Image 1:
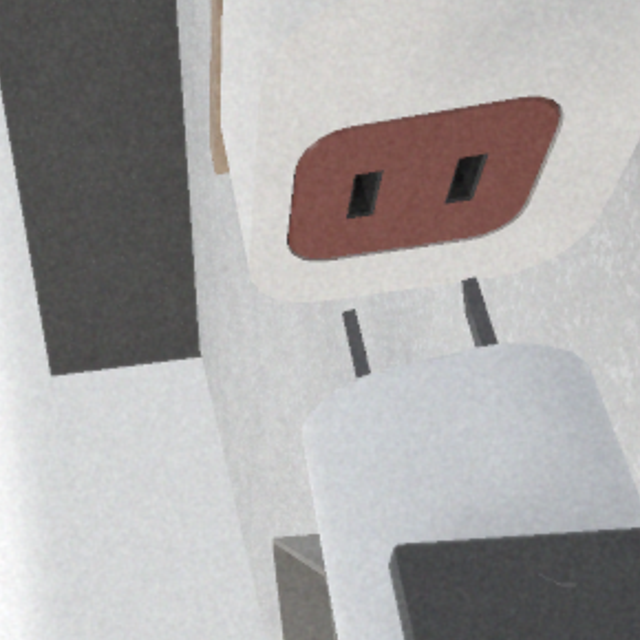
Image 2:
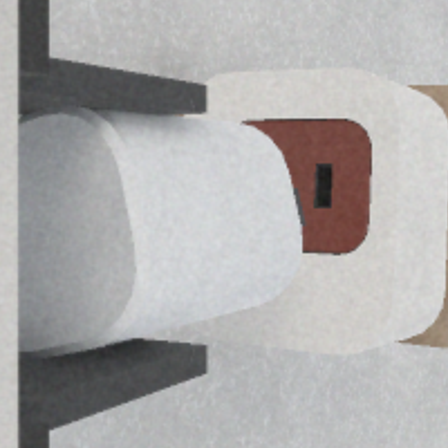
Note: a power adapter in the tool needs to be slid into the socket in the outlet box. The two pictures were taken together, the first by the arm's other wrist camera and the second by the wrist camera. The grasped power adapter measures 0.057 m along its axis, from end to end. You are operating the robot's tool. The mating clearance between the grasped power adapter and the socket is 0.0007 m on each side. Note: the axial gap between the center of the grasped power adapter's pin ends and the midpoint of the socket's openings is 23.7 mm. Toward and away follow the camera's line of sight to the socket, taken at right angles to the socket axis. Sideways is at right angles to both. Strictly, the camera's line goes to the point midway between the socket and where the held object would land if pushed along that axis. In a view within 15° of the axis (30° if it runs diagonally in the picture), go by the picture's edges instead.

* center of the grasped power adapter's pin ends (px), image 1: [409, 309]
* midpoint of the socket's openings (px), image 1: [414, 187]
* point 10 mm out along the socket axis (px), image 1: [433, 244]
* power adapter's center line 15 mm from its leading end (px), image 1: [438, 415]
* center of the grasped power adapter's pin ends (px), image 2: [264, 216]
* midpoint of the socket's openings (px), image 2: [293, 185]
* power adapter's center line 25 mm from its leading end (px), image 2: [186, 222]
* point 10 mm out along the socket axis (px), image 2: [268, 182]
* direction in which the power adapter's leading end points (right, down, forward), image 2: [0.48, 0.00, 0.88]
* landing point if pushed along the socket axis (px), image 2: [324, 218]
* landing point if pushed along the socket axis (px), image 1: [366, 162]
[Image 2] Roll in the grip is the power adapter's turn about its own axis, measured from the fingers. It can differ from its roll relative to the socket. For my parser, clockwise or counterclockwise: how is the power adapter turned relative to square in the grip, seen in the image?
counterclockwise
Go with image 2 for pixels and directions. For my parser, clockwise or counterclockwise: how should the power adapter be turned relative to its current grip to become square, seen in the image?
clockwise
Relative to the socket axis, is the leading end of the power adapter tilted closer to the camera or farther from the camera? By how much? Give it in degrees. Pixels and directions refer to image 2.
2 degrees farther
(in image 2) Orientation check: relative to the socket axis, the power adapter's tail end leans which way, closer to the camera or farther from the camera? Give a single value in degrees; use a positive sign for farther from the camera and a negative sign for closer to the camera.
-2
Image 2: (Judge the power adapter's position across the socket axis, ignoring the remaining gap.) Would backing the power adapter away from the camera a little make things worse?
No
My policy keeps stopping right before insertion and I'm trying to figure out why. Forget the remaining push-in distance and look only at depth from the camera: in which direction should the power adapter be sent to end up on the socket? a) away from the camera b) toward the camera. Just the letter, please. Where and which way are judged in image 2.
a
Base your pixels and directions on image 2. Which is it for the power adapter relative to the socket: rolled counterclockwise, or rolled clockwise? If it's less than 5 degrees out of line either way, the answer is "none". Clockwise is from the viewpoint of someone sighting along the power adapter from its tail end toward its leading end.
counterclockwise
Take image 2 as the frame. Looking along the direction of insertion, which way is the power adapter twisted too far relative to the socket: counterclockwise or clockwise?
counterclockwise
